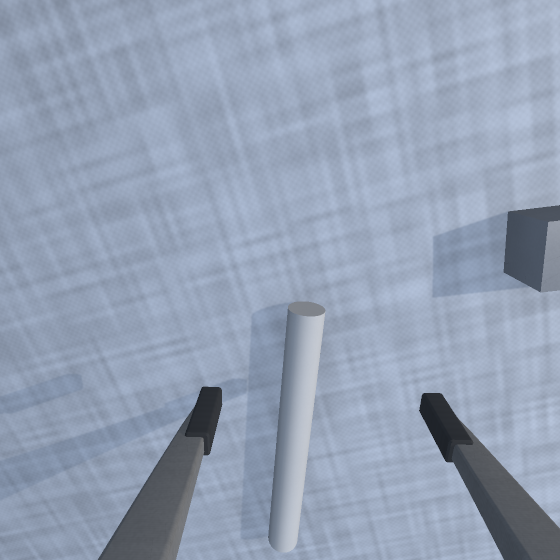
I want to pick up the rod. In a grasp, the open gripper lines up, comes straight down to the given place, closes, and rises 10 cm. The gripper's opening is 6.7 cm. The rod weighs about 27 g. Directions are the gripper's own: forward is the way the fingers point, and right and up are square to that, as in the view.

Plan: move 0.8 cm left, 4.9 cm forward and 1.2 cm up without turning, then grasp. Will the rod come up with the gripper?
Yes

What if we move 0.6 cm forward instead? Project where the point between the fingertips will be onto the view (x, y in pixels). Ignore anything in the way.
(319, 387)

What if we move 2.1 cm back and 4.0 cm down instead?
(319, 545)

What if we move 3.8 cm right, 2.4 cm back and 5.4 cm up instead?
(512, 273)
